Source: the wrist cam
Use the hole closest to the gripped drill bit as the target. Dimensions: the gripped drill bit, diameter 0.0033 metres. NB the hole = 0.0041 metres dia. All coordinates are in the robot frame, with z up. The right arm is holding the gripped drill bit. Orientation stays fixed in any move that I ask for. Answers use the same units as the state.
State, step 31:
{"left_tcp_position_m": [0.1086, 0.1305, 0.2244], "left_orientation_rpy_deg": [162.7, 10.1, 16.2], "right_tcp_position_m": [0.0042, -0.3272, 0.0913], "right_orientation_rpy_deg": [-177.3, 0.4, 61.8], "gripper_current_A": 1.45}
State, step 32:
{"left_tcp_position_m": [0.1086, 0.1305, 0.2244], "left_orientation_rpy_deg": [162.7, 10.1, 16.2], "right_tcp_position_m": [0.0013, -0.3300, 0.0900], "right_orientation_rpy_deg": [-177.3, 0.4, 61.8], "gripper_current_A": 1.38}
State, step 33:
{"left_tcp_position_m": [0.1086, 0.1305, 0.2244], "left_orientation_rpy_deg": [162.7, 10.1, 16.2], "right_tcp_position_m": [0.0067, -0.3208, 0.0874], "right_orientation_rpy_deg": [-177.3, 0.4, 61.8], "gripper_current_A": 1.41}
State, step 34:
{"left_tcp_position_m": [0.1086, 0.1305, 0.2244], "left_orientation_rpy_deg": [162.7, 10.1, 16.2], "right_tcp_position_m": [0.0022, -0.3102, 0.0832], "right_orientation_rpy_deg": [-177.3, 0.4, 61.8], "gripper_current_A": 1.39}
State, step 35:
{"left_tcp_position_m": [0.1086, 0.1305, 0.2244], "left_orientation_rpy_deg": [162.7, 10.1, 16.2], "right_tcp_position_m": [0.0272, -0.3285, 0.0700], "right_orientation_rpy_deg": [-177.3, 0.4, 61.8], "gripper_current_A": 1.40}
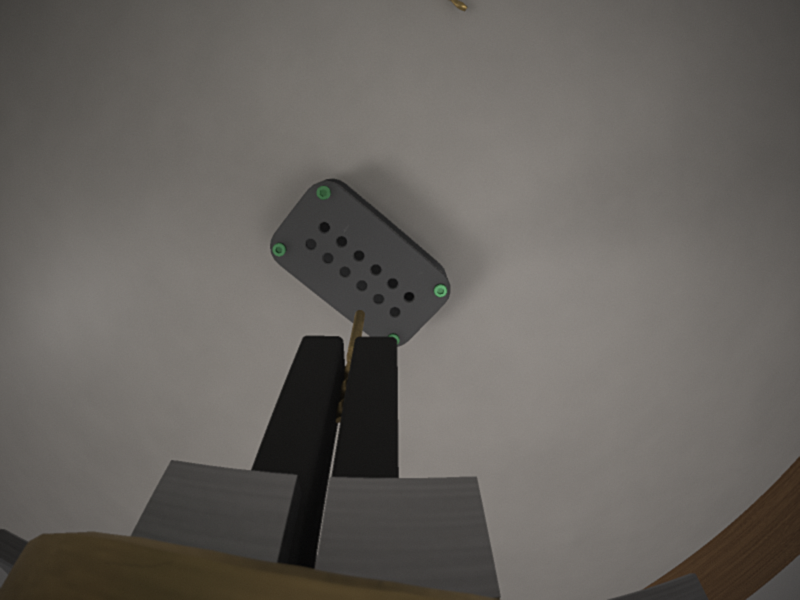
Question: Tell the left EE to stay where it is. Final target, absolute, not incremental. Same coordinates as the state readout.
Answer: [0.1086, 0.1305, 0.2244]
